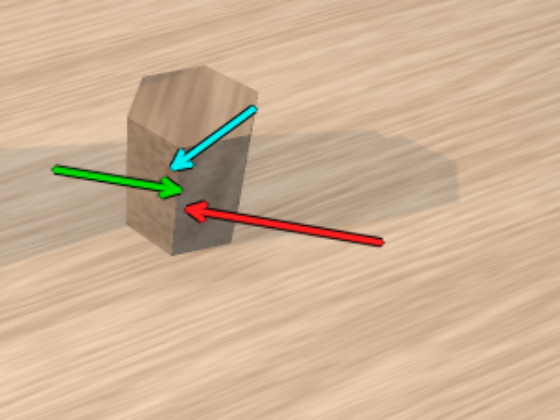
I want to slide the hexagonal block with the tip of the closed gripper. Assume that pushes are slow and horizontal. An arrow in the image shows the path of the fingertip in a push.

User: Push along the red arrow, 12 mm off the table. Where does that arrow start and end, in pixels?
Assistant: From [380, 242] to [189, 209]

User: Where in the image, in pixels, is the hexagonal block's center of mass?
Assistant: [188, 162]

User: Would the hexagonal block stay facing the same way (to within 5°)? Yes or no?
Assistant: No
